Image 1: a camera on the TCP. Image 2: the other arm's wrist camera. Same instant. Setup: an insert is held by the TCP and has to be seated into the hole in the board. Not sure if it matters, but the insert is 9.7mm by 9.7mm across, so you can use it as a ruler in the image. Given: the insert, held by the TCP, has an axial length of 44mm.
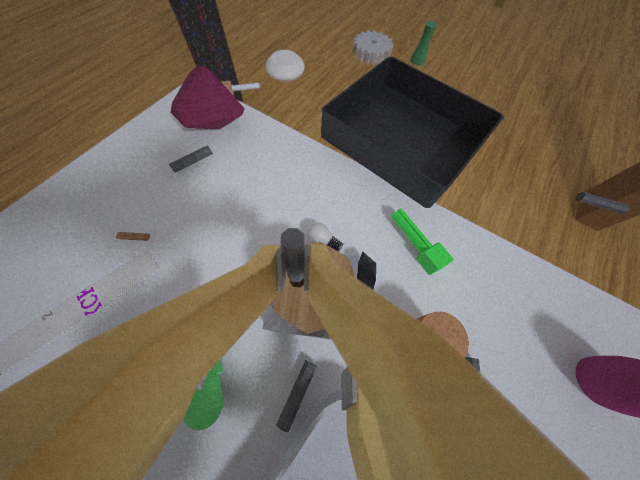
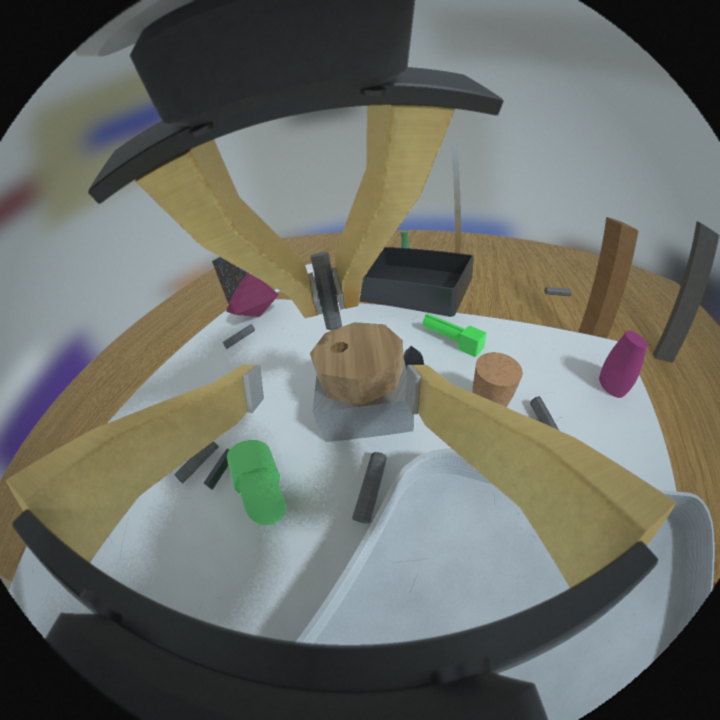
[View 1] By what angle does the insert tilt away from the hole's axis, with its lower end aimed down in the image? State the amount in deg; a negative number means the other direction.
5
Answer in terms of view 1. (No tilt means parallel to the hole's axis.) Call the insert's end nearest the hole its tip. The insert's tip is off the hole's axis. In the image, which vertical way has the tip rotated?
Down
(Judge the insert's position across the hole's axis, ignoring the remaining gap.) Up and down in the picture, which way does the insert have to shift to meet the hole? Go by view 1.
Up
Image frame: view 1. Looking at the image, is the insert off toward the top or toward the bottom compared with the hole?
It's off toward the bottom of the image.
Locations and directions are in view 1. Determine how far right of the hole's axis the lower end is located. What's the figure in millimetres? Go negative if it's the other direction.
-0.1
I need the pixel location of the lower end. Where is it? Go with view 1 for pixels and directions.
(296, 273)
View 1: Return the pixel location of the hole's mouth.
(298, 278)
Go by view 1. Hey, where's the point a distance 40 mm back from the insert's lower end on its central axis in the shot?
(292, 242)
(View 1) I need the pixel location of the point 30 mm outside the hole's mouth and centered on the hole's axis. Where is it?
(295, 264)
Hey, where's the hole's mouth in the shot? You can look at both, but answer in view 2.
(339, 347)
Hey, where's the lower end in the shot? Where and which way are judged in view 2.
(333, 326)
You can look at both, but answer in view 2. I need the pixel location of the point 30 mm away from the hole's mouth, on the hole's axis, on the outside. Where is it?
(329, 305)
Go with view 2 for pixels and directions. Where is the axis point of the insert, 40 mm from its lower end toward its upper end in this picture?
(320, 260)
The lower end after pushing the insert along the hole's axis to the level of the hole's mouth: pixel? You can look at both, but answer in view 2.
(339, 348)
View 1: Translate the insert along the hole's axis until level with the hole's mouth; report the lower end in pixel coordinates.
(297, 280)
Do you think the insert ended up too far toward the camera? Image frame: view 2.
Yes
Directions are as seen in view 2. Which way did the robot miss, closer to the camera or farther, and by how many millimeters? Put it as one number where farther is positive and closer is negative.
-1.2 mm
